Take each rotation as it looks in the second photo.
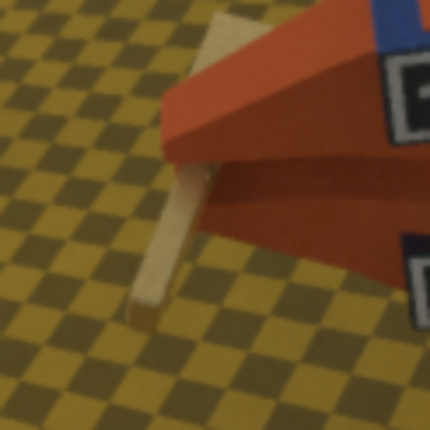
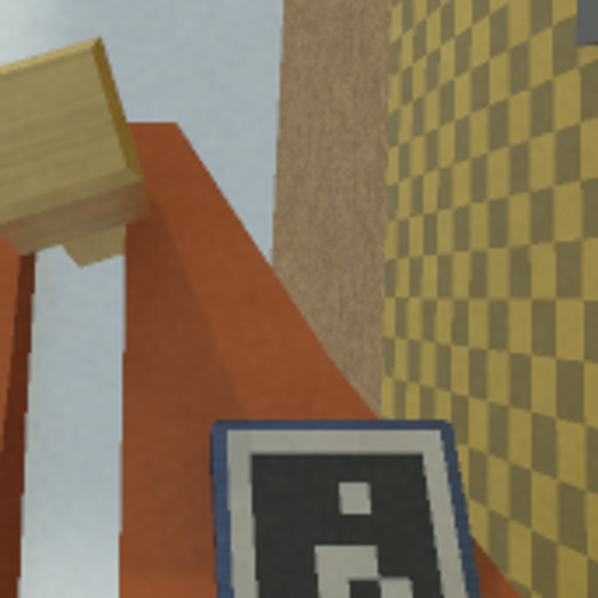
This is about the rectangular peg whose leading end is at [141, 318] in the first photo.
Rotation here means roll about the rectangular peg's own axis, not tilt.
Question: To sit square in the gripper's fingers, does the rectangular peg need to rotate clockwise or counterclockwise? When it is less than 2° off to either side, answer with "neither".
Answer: Clockwise

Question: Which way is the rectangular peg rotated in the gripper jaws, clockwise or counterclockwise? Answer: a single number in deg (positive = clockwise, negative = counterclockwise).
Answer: -17
